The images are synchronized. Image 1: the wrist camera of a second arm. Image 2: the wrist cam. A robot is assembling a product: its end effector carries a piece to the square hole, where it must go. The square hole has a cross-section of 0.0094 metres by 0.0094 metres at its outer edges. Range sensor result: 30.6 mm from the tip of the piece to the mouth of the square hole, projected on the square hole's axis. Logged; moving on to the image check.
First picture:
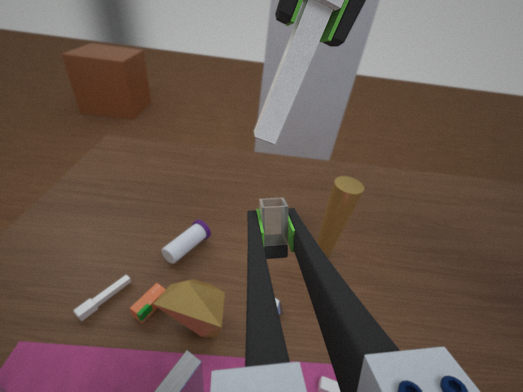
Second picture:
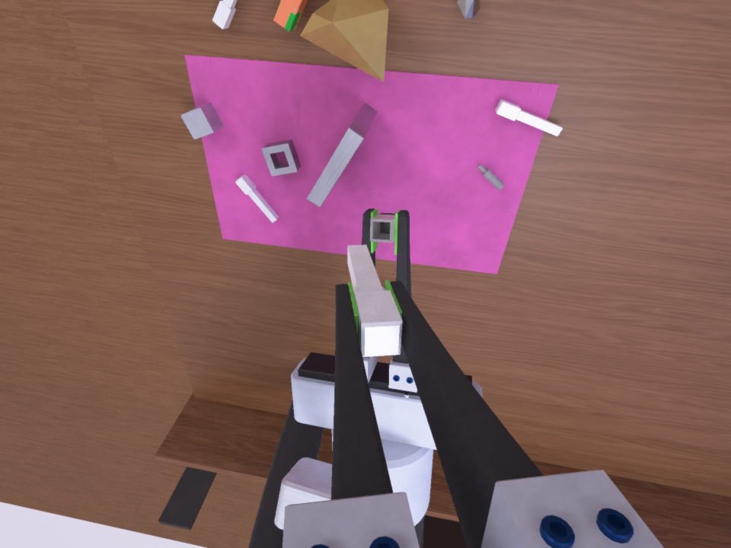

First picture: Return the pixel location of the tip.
[263, 138]
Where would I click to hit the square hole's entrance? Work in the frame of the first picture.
[273, 202]
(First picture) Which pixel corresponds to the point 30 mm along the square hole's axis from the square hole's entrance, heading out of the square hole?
[272, 137]
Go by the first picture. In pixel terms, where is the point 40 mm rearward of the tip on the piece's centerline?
[306, 33]
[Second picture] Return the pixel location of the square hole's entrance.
[381, 230]
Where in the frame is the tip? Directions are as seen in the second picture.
[356, 253]
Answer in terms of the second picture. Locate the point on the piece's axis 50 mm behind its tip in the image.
[372, 307]
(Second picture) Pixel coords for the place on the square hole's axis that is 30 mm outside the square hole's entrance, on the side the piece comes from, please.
[367, 241]
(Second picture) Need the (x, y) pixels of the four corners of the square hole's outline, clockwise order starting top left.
[372, 221], [390, 222], [389, 240], [372, 239]
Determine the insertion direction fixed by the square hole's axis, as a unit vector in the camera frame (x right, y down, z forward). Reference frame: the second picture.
[0.26, -0.27, 0.92]
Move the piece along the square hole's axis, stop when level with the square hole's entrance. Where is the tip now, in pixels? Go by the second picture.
[372, 241]
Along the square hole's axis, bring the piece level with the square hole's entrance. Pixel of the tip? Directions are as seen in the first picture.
[264, 207]
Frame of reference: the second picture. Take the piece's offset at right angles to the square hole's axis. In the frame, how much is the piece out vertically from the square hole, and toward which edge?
5.8 mm, toward the bottom edge
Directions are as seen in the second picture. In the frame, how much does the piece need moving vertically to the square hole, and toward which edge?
5.8 mm, toward the top edge
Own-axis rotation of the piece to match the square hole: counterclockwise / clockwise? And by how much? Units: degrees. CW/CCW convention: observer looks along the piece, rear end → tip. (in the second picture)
counterclockwise, 0.6°
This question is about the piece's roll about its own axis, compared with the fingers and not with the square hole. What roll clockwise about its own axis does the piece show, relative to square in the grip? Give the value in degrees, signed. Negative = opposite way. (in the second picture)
0.6
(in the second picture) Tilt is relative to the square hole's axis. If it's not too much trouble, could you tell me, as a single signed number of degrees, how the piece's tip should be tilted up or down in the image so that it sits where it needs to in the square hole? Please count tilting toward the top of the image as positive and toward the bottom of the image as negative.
-8.8°
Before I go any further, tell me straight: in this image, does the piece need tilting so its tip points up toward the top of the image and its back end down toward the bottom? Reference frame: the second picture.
No
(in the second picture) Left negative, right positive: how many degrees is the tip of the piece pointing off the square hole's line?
-21.9°
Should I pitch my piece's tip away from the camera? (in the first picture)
No.
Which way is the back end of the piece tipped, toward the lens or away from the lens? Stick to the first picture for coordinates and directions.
Toward the lens
